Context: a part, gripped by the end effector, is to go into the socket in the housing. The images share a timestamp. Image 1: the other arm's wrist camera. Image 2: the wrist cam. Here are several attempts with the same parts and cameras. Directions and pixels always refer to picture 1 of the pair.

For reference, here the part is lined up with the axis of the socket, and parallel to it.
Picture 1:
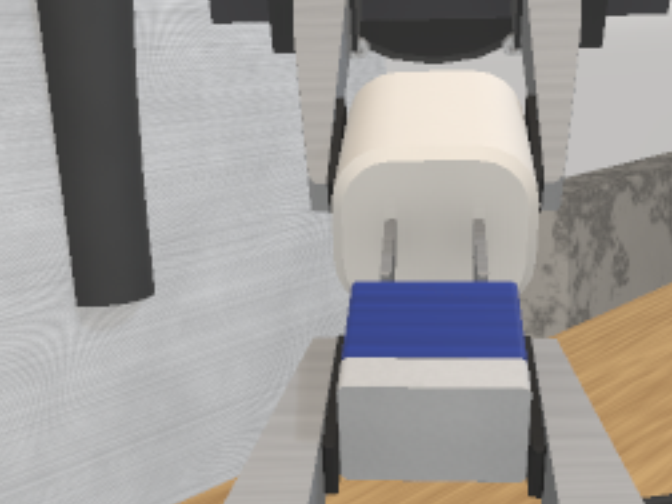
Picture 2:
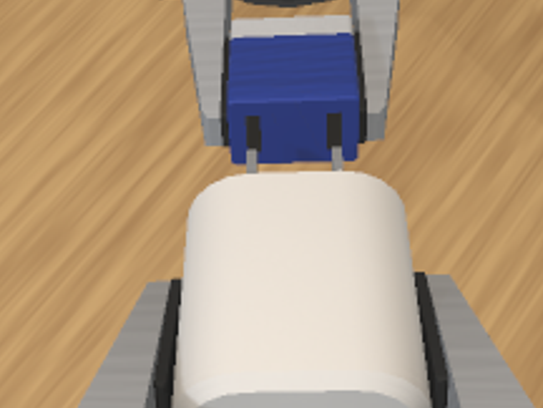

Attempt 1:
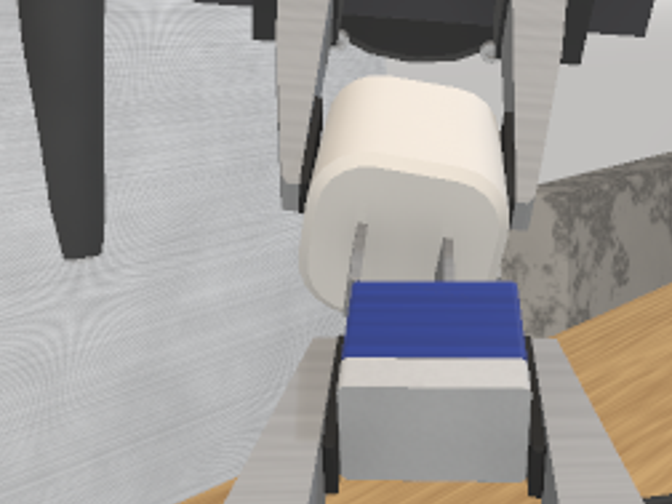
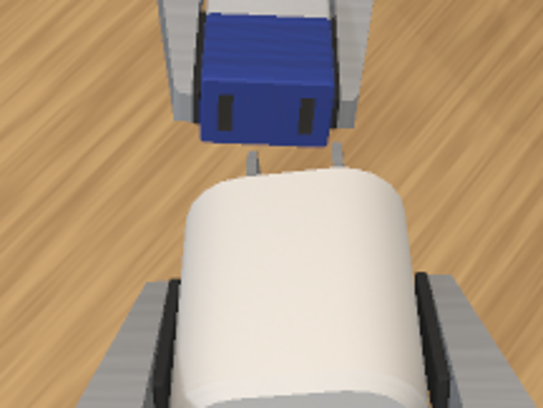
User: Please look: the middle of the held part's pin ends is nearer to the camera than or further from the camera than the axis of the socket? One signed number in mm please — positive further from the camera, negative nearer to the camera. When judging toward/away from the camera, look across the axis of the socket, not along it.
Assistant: +2.4
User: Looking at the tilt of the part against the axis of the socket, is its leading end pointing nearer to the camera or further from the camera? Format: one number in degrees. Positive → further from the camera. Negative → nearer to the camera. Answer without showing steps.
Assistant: +1

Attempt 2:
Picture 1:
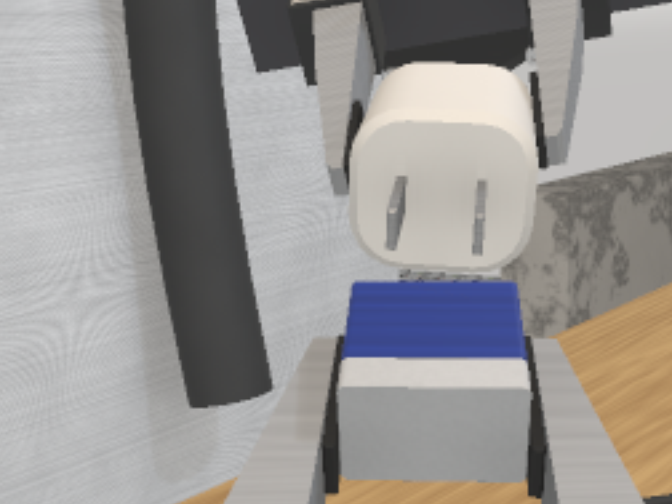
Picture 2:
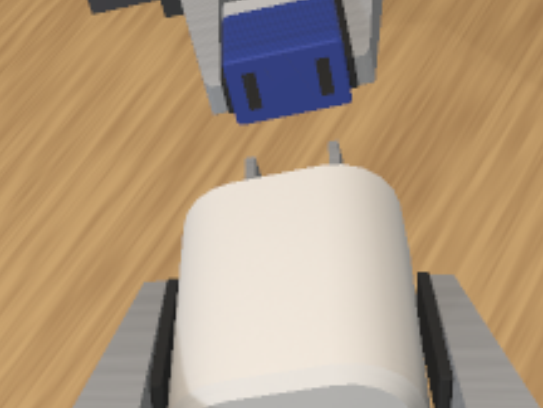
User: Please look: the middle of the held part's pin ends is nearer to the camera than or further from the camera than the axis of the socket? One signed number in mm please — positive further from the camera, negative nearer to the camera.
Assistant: -0.4
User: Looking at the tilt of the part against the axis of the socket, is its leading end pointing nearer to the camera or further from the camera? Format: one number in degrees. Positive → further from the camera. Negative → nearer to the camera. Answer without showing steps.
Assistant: -5
